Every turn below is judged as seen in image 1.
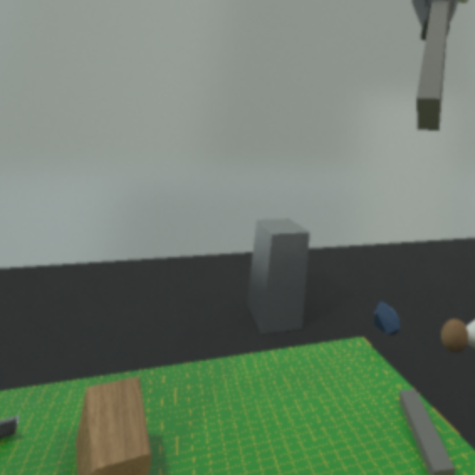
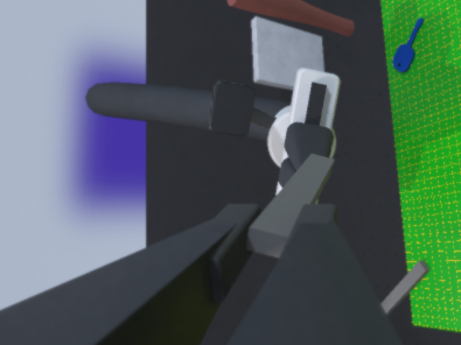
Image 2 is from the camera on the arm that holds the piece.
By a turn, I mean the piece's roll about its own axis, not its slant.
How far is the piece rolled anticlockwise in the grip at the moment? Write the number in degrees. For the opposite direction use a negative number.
14
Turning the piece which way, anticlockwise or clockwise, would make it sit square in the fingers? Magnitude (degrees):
14° clockwise
